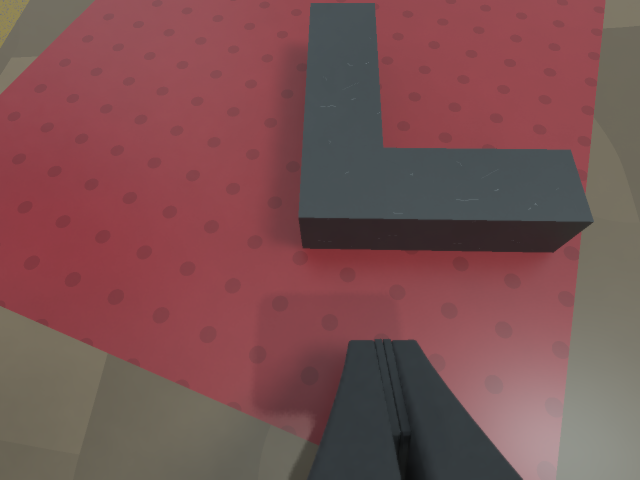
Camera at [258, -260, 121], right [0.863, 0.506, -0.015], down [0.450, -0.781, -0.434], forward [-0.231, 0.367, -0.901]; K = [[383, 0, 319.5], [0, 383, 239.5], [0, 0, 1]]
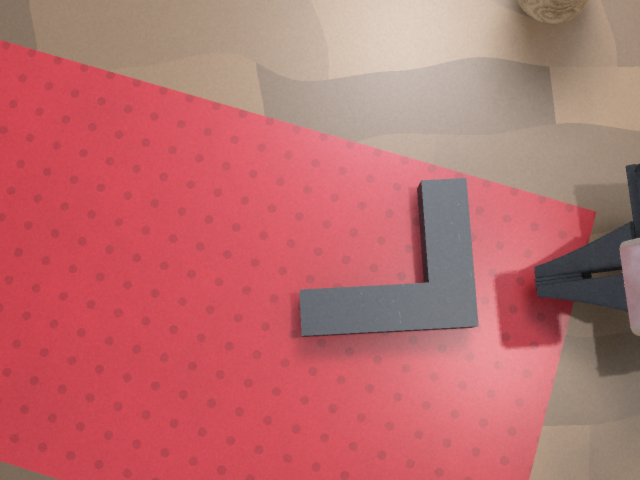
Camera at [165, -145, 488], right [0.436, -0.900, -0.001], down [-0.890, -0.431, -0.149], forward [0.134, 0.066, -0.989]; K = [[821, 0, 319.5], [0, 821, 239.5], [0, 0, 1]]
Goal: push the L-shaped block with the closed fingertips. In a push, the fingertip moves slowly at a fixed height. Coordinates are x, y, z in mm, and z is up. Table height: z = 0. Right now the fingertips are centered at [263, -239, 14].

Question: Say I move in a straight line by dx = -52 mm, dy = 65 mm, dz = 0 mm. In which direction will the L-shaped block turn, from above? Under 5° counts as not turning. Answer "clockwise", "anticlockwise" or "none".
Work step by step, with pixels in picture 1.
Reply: The push goes from [380, 362] to [333, 126].
In picture 1, it goes mostly up.
The center of mass is at [386, 145]. Projected to the push's height, it's at [387, 140].
The push's line passes left of the center of mass.
Pushing up, left of the center of mass, turns it clockwise.
Answer: clockwise

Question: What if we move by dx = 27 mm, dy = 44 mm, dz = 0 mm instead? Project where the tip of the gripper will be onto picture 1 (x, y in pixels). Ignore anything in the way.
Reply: [528, 276]

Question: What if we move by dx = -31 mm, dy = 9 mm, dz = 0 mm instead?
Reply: [299, 282]

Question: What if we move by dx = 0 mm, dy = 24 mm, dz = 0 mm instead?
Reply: [417, 289]

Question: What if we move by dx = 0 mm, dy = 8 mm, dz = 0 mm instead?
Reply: [392, 337]
